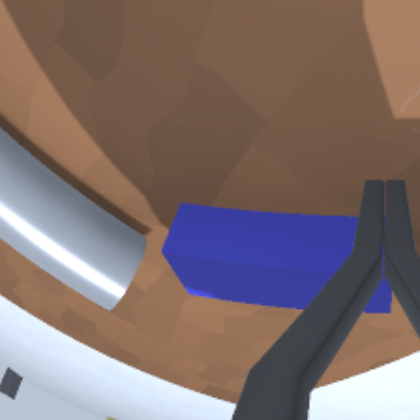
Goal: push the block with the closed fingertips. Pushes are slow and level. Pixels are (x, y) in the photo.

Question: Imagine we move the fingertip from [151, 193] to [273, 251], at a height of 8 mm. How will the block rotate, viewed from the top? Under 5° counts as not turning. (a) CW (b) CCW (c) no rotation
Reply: b
